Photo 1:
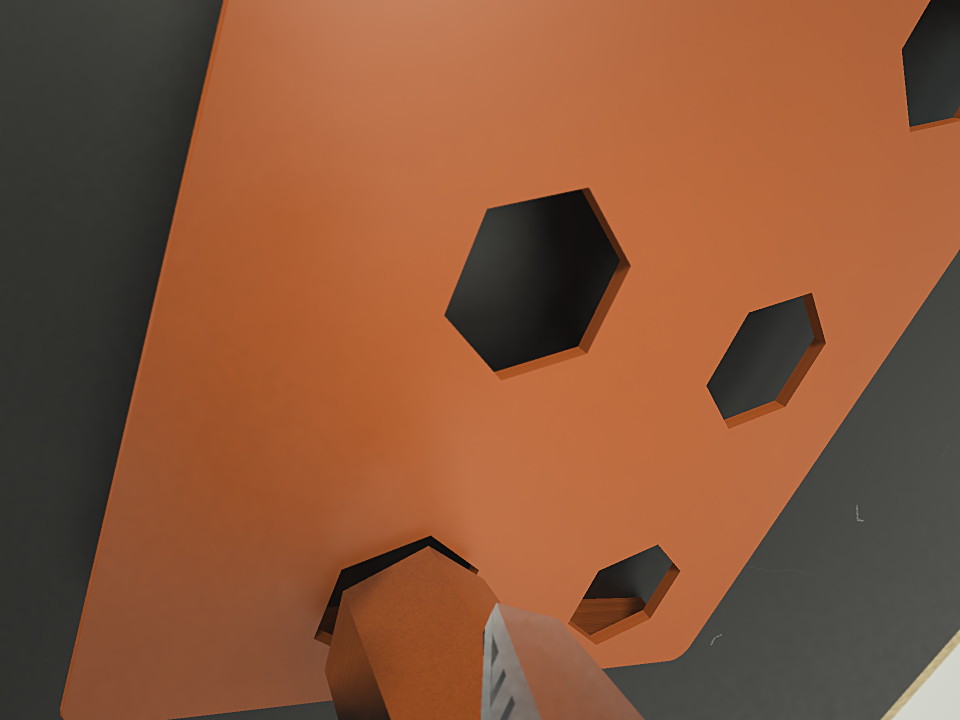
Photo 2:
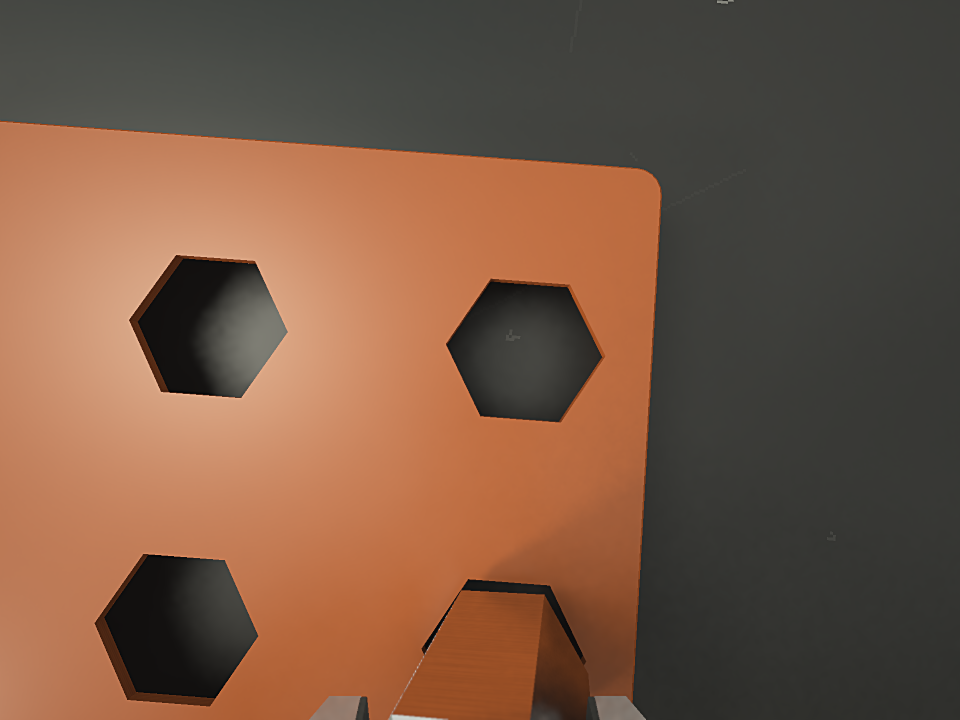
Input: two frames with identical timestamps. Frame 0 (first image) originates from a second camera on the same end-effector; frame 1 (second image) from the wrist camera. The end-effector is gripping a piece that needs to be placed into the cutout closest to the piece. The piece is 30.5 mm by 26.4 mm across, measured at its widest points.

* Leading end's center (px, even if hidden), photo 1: (406, 618)
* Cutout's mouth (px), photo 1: (400, 603)
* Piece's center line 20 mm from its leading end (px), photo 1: (452, 712)
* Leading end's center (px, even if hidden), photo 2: (503, 664)
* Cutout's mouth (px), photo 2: (503, 655)
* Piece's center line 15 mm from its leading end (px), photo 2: (492, 708)
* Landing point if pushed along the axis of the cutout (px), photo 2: (502, 655)
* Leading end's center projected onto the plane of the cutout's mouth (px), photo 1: (400, 601)

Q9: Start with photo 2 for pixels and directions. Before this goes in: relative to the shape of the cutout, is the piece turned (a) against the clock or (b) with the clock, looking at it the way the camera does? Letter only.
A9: a

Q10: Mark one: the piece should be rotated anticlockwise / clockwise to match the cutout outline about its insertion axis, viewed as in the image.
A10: clockwise

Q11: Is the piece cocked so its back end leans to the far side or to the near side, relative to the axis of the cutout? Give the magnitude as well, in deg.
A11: Near side, 2 degrees

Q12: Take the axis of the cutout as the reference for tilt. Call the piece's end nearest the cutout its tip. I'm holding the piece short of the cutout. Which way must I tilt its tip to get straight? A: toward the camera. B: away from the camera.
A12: A

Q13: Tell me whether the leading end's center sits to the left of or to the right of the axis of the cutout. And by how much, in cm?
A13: 0.0 cm

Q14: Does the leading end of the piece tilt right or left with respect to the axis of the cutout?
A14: Right

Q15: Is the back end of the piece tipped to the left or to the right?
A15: left

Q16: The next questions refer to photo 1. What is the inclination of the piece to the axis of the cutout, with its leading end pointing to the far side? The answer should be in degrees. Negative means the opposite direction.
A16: 7

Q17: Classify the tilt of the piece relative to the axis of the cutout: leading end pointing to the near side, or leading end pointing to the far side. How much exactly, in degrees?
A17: Far side, 7 degrees

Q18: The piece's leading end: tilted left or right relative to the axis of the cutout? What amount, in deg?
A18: Left, 5 degrees
